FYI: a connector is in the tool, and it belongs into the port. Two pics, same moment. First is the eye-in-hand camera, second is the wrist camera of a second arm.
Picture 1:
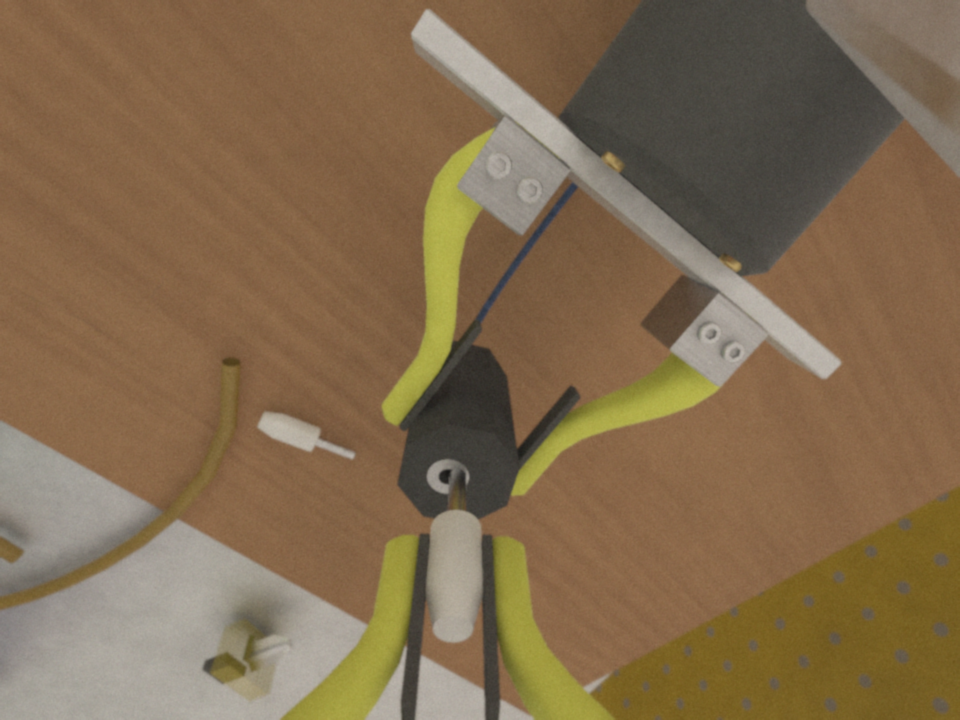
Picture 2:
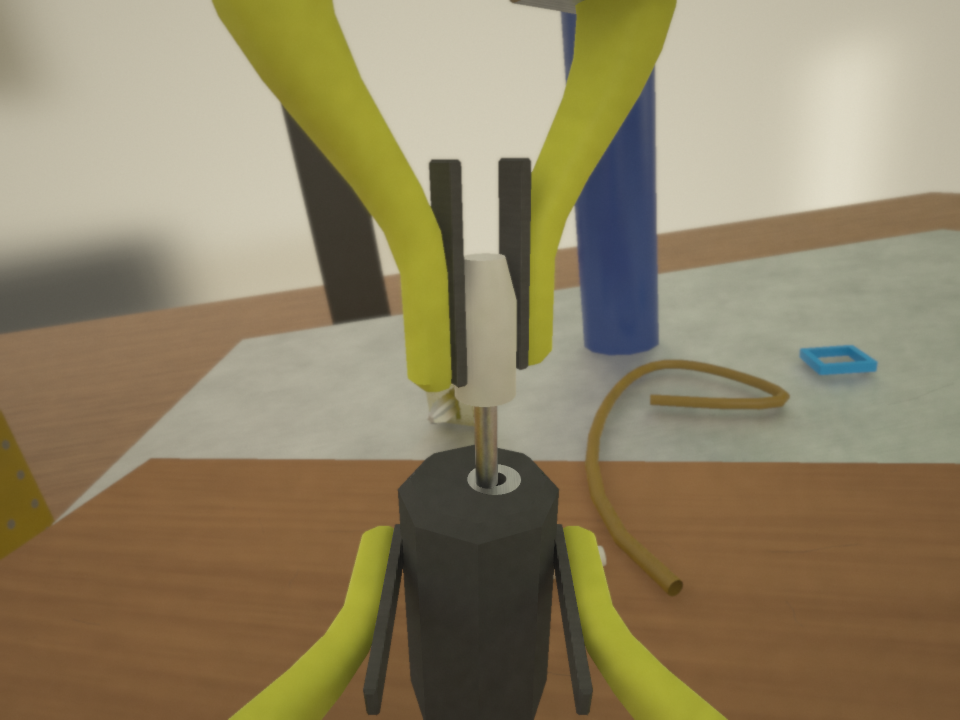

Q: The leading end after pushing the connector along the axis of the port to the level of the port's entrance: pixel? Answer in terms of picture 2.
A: (486, 485)
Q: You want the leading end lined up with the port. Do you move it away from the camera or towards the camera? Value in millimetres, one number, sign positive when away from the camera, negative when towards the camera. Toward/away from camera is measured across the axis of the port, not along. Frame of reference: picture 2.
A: 2.1
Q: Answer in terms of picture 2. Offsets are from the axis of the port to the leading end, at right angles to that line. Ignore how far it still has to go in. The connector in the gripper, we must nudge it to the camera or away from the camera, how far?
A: Away from the camera, 2.1 mm.
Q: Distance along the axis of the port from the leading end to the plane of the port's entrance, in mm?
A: 0.2 mm
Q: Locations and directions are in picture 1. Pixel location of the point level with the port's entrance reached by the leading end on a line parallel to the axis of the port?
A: (457, 473)
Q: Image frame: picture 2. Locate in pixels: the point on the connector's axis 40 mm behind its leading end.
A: (483, 263)
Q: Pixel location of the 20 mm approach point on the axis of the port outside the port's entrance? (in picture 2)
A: (495, 379)
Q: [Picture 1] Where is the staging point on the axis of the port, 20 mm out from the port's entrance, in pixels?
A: (444, 537)
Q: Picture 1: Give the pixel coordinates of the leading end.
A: (457, 474)
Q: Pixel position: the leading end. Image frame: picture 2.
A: (486, 484)
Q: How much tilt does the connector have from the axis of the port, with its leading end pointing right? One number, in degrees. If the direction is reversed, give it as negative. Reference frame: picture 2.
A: 1
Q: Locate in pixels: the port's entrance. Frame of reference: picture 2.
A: (494, 479)
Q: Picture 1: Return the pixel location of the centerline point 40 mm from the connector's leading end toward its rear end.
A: (453, 623)
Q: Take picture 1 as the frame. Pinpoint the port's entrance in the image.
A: (448, 476)
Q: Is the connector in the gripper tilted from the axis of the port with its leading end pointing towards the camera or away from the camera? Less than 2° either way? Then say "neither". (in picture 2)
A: neither
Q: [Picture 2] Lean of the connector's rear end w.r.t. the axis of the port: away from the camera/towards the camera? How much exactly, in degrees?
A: away, 1°
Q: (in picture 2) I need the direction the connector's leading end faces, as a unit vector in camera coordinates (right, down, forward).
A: [0.02, 0.94, 0.35]
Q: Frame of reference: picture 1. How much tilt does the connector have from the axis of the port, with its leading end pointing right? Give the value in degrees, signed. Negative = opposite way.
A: 0
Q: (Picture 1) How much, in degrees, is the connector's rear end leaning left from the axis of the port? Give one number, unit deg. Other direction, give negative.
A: 0
